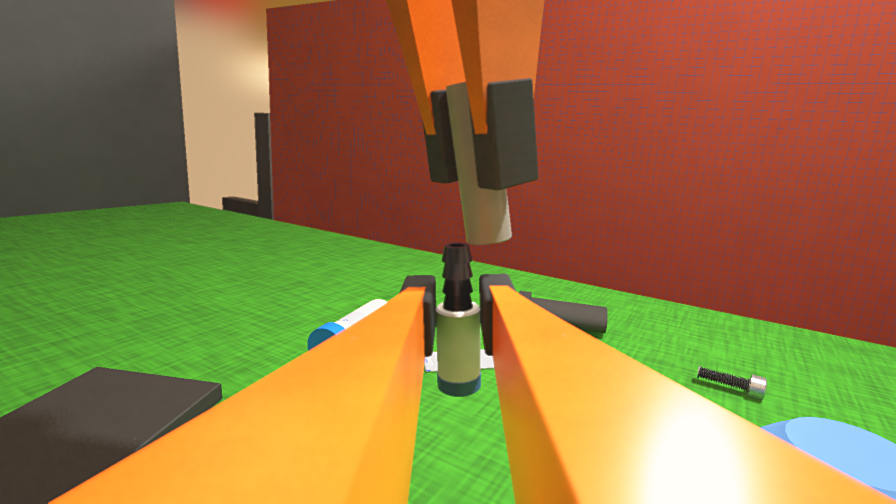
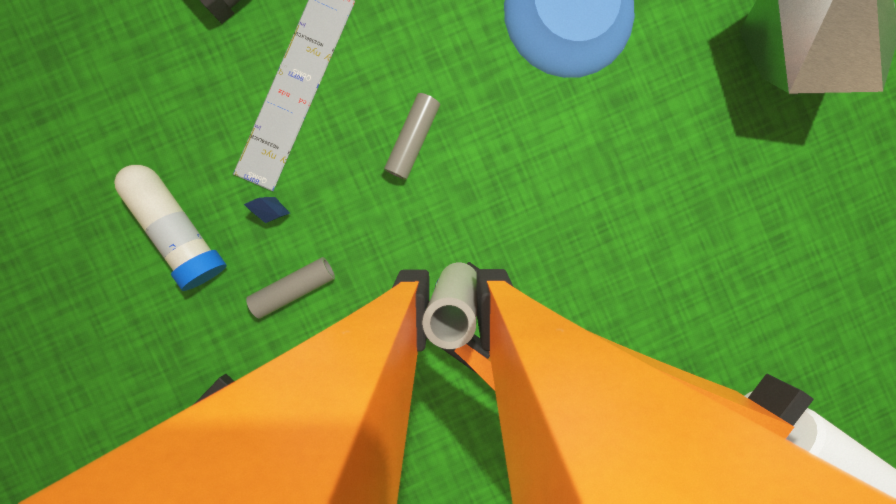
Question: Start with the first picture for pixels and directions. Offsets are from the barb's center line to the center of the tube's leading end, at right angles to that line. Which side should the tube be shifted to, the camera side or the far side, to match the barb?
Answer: The camera side, 3.4 mm.
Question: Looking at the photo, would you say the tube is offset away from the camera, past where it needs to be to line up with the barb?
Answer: Yes
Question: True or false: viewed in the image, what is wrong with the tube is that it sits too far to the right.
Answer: True
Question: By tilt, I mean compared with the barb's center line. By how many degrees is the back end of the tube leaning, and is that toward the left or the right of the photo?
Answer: 6.9°, toward the left.
